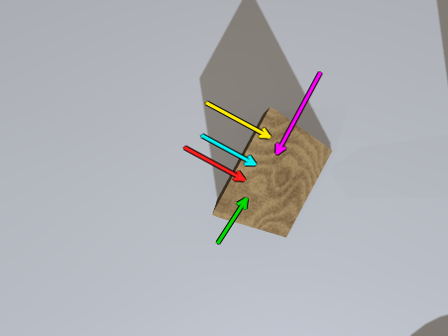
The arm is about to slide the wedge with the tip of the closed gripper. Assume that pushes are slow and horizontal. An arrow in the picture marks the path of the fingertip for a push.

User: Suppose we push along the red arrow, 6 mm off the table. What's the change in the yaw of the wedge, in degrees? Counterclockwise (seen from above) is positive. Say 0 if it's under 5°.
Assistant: 15
